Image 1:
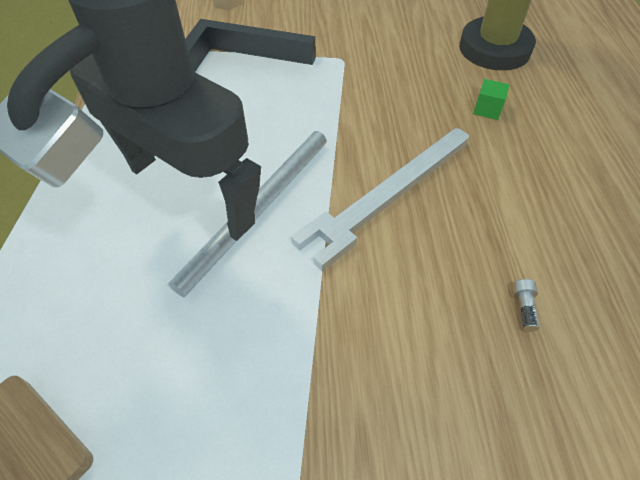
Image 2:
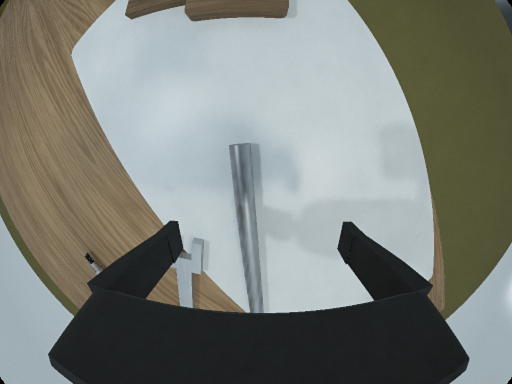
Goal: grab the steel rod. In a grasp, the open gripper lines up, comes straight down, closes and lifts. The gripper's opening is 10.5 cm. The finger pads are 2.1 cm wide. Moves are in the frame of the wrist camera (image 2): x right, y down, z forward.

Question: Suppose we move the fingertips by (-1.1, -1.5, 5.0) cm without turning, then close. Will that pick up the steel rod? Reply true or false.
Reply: false

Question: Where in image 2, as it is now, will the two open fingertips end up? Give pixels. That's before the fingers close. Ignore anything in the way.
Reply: (189, 206) and (306, 207)

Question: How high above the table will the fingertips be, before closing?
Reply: 1.6 cm

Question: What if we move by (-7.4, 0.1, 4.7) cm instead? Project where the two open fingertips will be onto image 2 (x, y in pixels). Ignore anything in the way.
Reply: (132, 221) and (233, 226)

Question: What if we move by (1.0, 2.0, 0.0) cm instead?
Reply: (196, 263) and (349, 261)
